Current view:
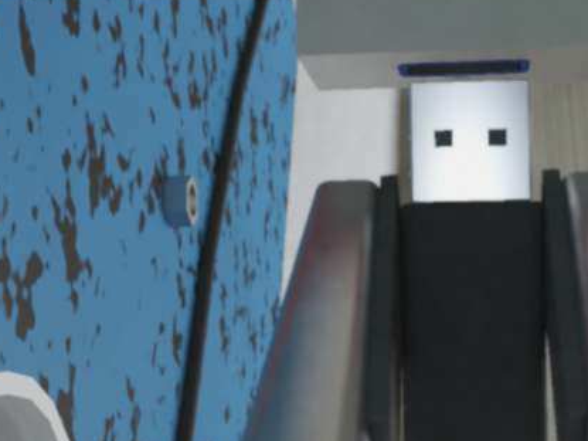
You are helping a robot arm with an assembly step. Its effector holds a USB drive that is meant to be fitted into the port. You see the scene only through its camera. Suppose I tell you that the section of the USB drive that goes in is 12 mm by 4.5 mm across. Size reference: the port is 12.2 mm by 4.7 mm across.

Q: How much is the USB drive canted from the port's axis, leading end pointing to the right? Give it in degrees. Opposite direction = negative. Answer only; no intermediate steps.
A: 0.5
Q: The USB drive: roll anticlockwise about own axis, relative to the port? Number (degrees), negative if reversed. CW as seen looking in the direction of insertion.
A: -0.2
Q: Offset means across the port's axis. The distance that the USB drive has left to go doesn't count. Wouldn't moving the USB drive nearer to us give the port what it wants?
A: No
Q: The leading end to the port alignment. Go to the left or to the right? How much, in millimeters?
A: Left, 0.5 mm
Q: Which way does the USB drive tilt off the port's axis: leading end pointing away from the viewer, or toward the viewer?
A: Toward
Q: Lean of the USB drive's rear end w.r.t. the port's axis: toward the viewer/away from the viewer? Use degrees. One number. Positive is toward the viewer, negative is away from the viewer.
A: -6.5
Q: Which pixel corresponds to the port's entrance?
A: (463, 68)
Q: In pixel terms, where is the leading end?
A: (469, 82)
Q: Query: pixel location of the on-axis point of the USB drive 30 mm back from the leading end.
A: (474, 379)
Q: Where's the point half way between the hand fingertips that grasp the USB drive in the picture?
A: (470, 217)
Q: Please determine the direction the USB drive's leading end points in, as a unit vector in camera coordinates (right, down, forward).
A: [-0.02, -1.00, -0.06]
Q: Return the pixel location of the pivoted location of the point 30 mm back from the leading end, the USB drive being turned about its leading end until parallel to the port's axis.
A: (477, 382)
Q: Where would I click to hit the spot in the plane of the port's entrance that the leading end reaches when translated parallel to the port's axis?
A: (468, 50)
